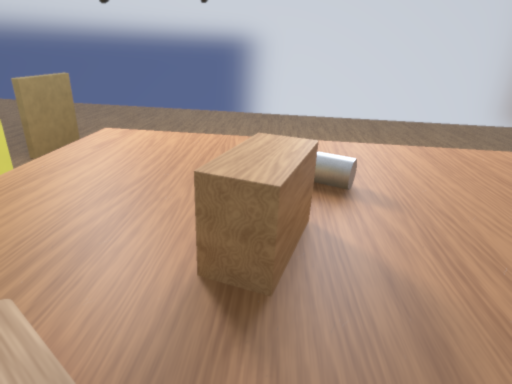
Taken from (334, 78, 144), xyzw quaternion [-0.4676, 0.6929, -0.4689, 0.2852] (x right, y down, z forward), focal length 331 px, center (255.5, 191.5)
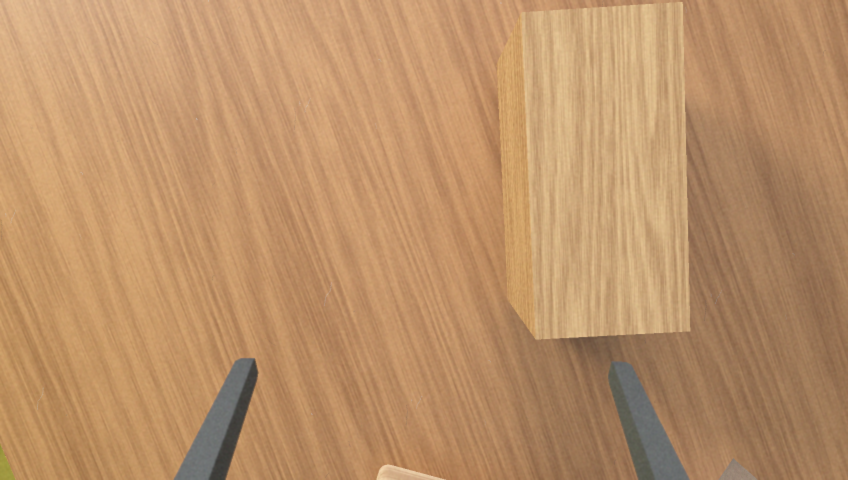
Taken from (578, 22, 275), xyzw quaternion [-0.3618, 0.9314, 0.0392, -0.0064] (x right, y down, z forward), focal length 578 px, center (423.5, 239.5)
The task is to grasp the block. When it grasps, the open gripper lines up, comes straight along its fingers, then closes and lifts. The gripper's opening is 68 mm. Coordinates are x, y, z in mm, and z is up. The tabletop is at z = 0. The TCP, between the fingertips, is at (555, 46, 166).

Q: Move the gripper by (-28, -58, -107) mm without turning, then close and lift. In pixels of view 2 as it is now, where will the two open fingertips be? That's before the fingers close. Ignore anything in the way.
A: (502, 218) and (685, 219)

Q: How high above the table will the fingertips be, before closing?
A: 58 mm

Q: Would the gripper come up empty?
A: No.
